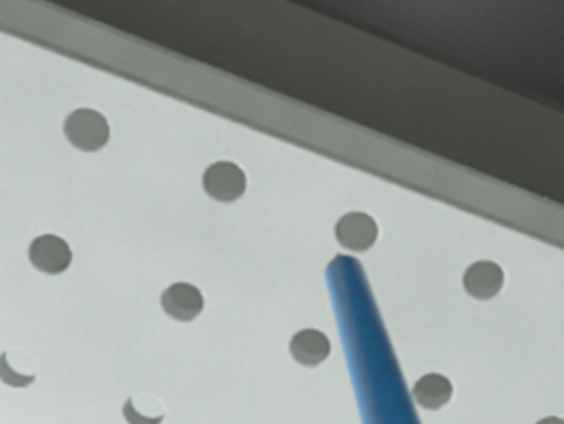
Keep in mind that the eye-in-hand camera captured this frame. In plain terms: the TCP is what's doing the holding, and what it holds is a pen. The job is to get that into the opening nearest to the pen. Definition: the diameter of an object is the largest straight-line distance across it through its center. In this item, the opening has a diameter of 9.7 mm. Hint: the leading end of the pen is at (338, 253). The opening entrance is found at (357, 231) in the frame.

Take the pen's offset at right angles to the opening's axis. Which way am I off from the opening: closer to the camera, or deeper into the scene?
Closer to the camera.
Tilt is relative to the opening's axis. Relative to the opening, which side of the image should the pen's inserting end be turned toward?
Right
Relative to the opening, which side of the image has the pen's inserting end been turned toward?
Left
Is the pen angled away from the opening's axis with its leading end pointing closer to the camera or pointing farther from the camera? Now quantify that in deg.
4° farther
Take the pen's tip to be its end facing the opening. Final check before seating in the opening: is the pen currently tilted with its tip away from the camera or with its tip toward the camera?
It is tilted with its tip 4° away from the camera.
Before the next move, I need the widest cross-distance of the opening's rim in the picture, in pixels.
43
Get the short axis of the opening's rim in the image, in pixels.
40
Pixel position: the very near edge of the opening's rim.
(362, 211)
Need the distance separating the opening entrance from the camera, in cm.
21.7 cm
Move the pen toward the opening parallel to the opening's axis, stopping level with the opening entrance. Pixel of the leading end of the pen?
(347, 221)
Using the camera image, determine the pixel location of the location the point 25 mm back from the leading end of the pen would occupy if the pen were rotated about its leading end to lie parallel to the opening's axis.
(324, 303)
